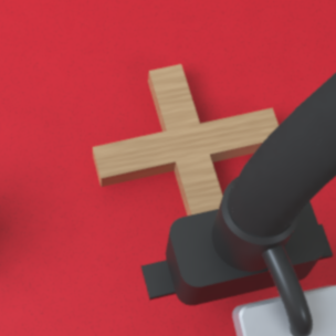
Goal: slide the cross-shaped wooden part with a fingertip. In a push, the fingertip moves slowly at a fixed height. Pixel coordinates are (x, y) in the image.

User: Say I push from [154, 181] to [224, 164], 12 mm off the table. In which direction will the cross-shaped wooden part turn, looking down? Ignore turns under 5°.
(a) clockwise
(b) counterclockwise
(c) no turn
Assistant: b
